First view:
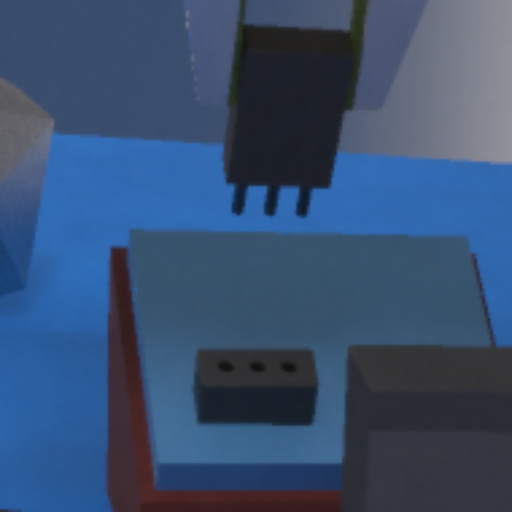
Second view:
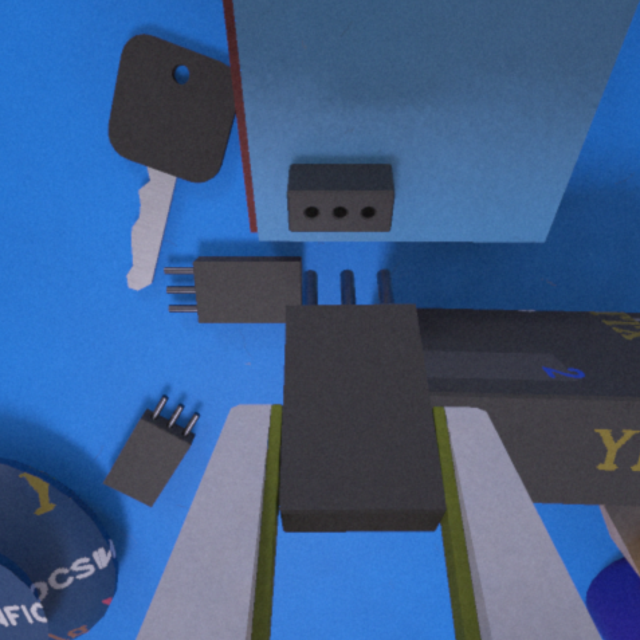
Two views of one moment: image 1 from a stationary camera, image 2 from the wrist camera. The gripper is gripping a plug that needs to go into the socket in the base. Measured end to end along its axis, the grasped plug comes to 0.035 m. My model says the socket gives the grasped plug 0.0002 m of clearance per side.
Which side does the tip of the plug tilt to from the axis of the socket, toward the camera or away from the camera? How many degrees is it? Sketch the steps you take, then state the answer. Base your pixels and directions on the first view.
Tip at (269, 211)
30 mm back along its center line: (294, 65)
If it were straight, that would be at (287, 57)
The difference has a component of 6.9 px toward the camera
At about 4.07 px/mm, that's 6.9 / 4.07 = 1.7 mm
Its back end leans asin(1.7 / 30) = 3° that way, so its tip points away from the camera
Final answer: 3 degrees away
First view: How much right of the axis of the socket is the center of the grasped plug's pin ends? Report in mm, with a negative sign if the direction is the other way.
-1.0
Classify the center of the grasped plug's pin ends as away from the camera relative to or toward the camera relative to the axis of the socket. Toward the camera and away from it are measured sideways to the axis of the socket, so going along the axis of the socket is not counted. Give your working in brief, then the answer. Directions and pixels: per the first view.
The first view: tip at (269, 211), socket at (257, 365)
The second view: tip at (347, 274), socket at (340, 213)
Let g be the gap along the axis, d the offset away from the first view's camera, and s the offset to the right in the first view
s ≈ -1.0 mm
In the first view it looks 24.2 mm out along the axis: 0.74 g + 0.67 d = 24.2
In the second view it looks 8.2 mm out along the axis: 0.58 g - 0.79 d + 0.18 s = 8.2
Solving: g = 25.4 mm, d = 8.1 mm
Final answer: Away
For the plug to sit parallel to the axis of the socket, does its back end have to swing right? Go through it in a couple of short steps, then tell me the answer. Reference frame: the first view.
Tip at (269, 211)
30 mm back along its center line: (294, 65)
If it were straight, that would be at (287, 57)
The difference has a component of 7.6 px right
At about 6.73 px/mm, that's 7.6 / 6.73 = 1.1 mm
Its back end leans asin(1.1 / 30) = 2° that way, so its tip points left
Final answer: No
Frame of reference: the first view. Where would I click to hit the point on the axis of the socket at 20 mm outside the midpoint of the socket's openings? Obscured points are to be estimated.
(269, 272)
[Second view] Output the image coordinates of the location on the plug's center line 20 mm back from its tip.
(354, 396)
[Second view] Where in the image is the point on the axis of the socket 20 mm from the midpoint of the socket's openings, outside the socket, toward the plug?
(341, 290)
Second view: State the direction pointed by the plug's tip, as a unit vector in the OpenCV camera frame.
[0.00, -0.81, 0.59]
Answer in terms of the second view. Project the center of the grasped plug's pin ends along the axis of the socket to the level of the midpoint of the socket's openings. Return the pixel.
(344, 173)
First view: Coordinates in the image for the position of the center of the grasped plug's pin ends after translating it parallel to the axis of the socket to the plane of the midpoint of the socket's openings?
(255, 332)
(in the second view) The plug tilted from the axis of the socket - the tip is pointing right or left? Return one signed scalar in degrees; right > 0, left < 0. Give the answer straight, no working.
-1
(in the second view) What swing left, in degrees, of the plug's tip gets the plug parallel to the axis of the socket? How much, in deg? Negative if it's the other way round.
-1
